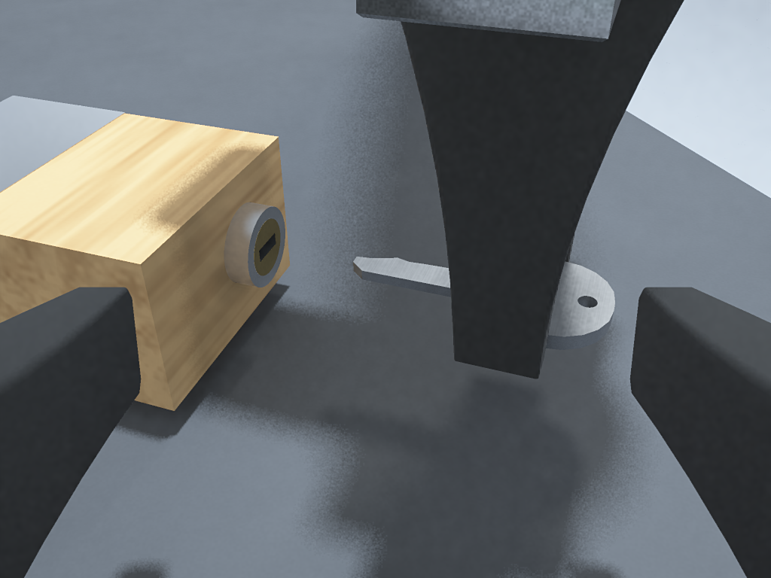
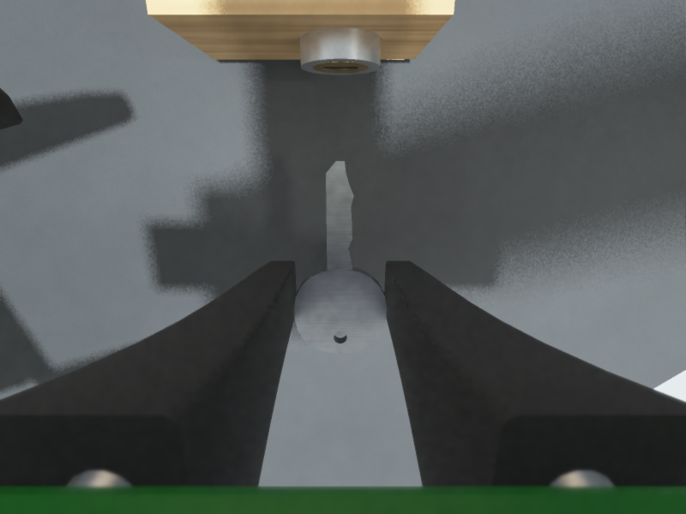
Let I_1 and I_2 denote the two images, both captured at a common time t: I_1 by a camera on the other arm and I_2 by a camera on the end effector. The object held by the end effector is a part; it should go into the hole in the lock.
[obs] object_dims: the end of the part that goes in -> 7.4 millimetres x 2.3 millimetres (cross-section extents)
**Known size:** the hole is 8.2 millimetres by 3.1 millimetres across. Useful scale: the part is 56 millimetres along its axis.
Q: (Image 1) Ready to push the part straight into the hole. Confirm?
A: Yes. It's lined up and straight, so push it straight in.
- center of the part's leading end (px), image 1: (355, 263)
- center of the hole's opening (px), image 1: (267, 247)
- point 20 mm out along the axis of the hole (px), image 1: (348, 263)
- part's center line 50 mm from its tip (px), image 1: (583, 307)
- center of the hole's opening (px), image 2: (340, 67)
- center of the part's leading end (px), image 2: (340, 161)
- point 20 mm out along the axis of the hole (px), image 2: (340, 154)
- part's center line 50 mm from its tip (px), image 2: (340, 333)
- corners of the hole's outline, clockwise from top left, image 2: (323, 66), (357, 66), (357, 69), (323, 69)
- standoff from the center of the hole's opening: 2.16 cm
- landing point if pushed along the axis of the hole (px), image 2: (340, 67)
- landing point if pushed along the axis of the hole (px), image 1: (267, 246)
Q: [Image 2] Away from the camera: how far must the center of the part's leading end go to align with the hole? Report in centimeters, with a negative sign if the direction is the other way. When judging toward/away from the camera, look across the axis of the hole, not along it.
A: 0.03
